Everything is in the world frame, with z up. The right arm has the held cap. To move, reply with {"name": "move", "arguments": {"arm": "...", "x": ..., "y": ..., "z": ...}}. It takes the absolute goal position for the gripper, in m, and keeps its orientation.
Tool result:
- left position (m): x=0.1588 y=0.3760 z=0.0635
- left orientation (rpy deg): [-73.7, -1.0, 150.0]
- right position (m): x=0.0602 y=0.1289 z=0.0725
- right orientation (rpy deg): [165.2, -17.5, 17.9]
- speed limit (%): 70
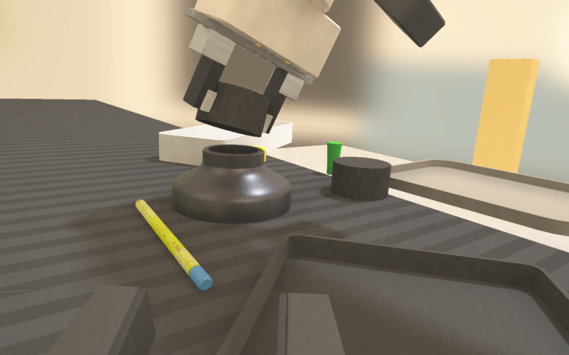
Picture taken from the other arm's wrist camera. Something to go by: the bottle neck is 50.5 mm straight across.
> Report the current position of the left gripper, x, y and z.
x=0.1588 y=0.3760 z=0.0635

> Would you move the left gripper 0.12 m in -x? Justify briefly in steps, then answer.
Now at x=0.1588 y=0.3760 z=0.0635
Move by x=-0.1200 y=0.0000 z=0.0000
x: 0.1588 - 0.1200 = 0.0388
y: 0.3760 + 0.0000 = 0.3760
z: 0.0635 + 0.0000 = 0.0635
So: {"name": "move", "arguments": {"arm": "left", "x": 0.0388, "y": 0.3760, "z": 0.0635}}
